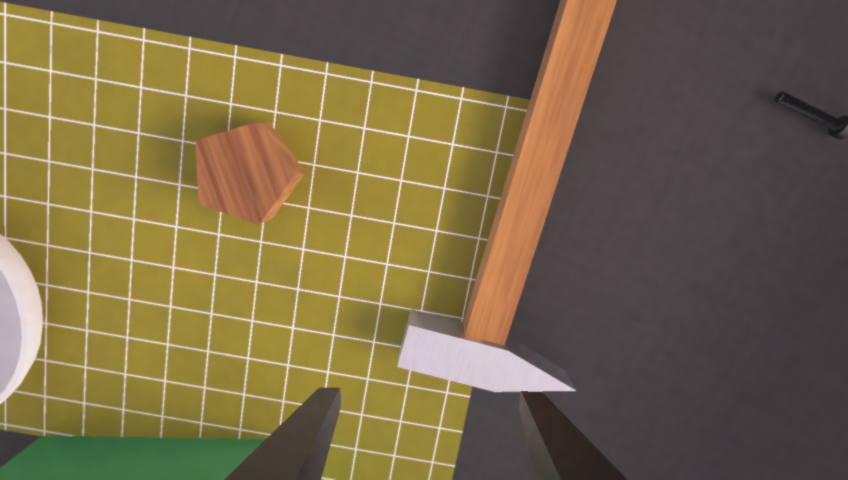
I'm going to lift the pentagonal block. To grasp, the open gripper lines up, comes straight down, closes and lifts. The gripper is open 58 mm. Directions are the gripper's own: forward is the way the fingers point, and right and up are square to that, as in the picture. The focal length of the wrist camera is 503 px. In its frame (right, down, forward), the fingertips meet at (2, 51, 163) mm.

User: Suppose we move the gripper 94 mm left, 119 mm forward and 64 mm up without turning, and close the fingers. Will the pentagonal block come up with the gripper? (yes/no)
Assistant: yes

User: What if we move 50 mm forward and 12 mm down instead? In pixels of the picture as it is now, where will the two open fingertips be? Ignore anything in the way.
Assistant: (362, 362) and (498, 364)

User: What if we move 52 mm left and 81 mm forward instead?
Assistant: (264, 307) and (384, 309)
